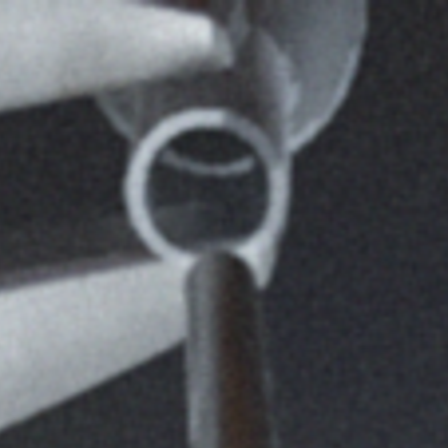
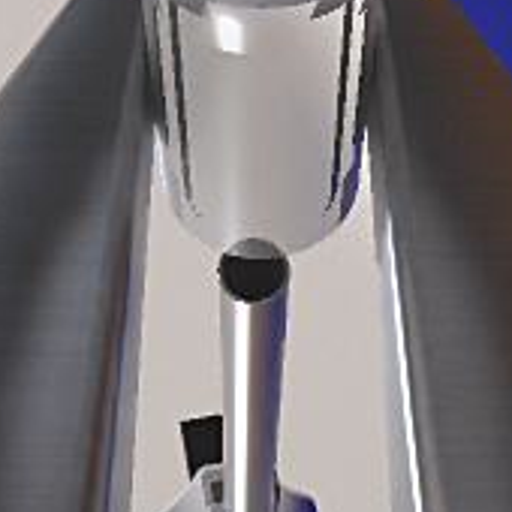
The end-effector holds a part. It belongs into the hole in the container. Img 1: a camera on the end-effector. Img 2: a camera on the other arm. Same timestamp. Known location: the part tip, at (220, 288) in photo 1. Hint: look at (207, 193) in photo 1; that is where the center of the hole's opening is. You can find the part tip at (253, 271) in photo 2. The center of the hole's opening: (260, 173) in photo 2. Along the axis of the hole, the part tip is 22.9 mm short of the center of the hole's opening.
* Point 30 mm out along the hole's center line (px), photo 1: (199, 316)
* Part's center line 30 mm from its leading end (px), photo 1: (233, 432)
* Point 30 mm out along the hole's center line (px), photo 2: (260, 316)
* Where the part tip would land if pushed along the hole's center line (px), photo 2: (252, 156)
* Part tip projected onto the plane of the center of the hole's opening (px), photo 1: (225, 196)
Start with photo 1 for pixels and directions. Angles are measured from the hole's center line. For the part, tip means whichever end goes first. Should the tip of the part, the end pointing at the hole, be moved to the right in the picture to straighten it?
Yes
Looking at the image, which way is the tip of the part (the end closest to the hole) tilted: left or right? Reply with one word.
left
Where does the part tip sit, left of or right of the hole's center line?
Right
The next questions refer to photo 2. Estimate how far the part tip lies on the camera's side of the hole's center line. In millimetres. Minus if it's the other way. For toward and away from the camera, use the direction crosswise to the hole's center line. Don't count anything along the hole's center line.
-1.9
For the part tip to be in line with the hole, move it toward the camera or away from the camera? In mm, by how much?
Toward, 1.9 mm
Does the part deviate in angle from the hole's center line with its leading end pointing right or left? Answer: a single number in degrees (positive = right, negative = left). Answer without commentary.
0.7
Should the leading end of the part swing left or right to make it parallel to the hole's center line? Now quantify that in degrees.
Left, 0.7°
